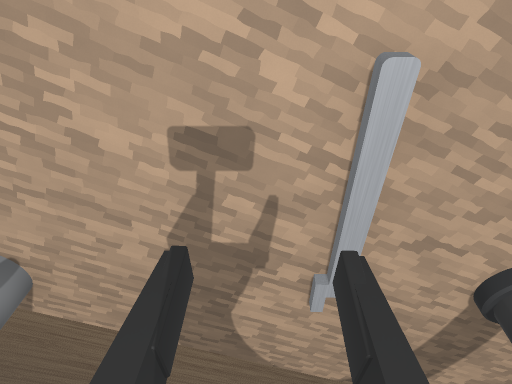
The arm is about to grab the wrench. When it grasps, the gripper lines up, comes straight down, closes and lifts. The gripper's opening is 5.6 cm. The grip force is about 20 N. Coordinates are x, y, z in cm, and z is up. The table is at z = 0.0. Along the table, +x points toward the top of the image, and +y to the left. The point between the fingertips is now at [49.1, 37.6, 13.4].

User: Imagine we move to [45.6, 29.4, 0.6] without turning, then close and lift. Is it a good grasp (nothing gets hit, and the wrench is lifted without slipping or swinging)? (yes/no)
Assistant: no

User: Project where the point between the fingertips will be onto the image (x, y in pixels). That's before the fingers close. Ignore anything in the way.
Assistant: [368, 167]

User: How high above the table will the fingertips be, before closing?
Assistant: 0.6 cm

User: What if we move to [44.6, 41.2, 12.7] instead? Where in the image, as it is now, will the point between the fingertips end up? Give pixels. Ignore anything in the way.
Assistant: [191, 308]

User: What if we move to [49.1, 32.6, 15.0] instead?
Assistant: [410, 307]
